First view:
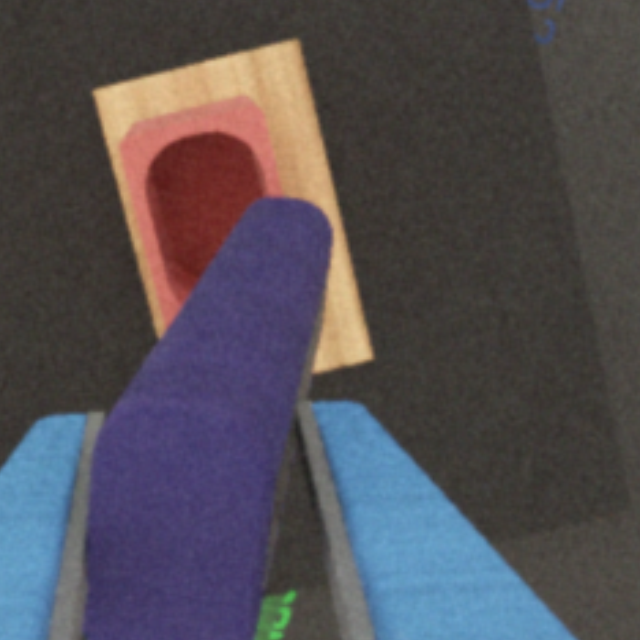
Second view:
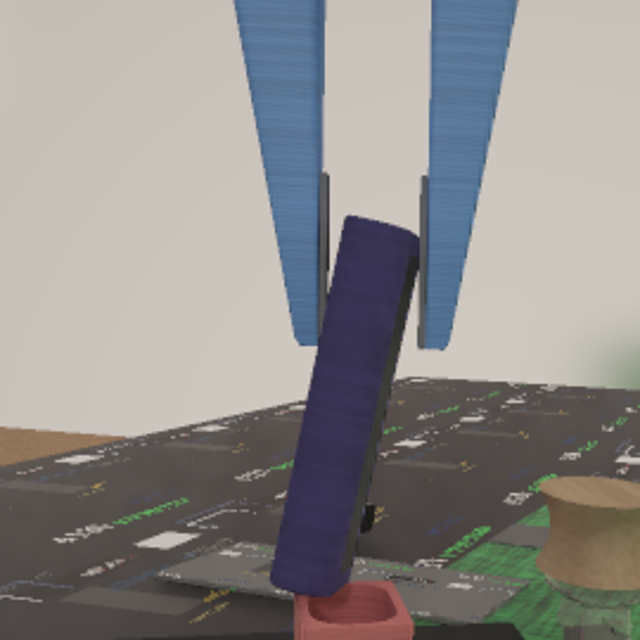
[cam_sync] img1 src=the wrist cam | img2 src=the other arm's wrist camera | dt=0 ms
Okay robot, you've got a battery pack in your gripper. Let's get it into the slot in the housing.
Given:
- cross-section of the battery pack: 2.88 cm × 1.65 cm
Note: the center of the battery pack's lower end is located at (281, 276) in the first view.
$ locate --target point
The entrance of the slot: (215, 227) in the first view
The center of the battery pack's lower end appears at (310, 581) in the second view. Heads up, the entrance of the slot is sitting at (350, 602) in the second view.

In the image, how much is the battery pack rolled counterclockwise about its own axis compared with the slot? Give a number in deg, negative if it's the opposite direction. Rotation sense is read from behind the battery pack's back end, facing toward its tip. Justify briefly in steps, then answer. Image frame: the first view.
Across its tip, its midline runs from (237, 270) to (324, 283)
Matched to the slot, that would run from (238, 285) to (324, 268)
So it's rolled about 20° clockwise
Answer: -20
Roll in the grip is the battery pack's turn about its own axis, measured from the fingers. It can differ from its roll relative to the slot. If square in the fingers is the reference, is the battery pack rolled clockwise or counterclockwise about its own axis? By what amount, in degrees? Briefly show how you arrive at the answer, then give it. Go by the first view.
Across its tip, its midline runs from (237, 270) to (324, 283)
Square in the fingers, that would run from (237, 276) to (325, 277)
So it's rolled about 8° clockwise
Answer: 8 degrees clockwise
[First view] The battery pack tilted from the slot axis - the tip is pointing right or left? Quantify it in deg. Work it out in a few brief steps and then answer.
Tip at (281, 276)
50 mm back along its center line: (238, 384)
If it were straight, that would be at (316, 366)
The difference has a component of 77.3 px left
At about 7.87 px/mm, that's 77.3 / 7.87 = 9.8 mm
Its back end leans asin(9.8 / 50) = 11° that way, so its tip points right
Answer: 11 degrees right
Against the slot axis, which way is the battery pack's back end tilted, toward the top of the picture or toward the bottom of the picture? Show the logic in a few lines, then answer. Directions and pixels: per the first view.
Tip at (281, 276)
50 mm back along its center line: (238, 384)
If it were straight, that would be at (316, 366)
The difference has a component of 20.3 px toward the bottom of the picture
At about 7.65 px/mm, that's 20.3 / 7.65 = 2.7 mm
Its back end leans asin(2.7 / 50) = 3° that way, so its tip points toward the top of the picture
Answer: down
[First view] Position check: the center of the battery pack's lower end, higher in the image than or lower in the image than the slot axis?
lower
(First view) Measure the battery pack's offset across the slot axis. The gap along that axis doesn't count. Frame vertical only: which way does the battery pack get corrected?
Toward the top
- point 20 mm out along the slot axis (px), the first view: (218, 249)
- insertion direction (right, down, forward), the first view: [-0.01, -0.13, 0.99]
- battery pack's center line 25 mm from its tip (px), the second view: (330, 487)
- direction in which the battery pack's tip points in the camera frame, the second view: [-0.23, 0.96, 0.15]
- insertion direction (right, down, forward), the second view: [-0.04, 0.98, 0.21]
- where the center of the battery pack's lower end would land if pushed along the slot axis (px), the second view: (310, 591)
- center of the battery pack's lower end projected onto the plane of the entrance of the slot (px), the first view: (279, 273)
